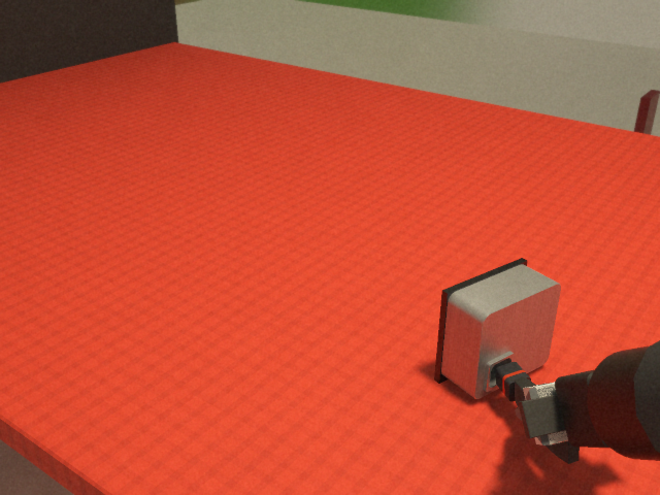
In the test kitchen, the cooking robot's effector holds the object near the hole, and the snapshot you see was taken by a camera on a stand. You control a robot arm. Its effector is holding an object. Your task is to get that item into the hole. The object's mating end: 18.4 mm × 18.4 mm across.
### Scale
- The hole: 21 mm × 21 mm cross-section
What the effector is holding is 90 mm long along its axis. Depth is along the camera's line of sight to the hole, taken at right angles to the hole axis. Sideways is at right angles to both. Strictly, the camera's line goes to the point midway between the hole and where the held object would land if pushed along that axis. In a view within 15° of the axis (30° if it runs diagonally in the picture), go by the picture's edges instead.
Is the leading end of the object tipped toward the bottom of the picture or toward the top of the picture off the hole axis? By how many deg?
Up, 11.8°

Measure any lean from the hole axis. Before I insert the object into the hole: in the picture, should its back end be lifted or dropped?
Lifted

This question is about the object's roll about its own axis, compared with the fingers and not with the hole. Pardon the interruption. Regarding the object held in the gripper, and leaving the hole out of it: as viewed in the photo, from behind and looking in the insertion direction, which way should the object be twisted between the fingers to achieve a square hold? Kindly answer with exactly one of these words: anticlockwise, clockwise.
clockwise

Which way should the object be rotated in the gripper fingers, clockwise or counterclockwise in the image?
Clockwise

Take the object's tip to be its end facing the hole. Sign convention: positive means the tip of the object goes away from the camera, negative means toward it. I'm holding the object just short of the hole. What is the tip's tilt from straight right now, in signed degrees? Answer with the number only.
14.4

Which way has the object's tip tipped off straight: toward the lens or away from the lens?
Away from the lens, by 14.4°.

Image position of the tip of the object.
[506, 373]

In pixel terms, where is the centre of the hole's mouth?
[500, 372]

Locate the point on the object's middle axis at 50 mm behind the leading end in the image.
[541, 414]

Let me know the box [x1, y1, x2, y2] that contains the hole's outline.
[489, 357, 511, 388]

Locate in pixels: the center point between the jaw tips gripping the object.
[533, 409]

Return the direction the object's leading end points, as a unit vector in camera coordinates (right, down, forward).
[-0.29, -0.43, 0.85]

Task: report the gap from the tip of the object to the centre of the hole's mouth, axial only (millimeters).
4.3 mm

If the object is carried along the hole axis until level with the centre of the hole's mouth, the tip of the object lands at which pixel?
[501, 370]

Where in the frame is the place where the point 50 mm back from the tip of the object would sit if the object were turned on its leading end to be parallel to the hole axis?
[558, 408]

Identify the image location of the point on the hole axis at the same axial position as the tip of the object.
[504, 375]

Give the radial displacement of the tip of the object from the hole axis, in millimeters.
2.4 mm
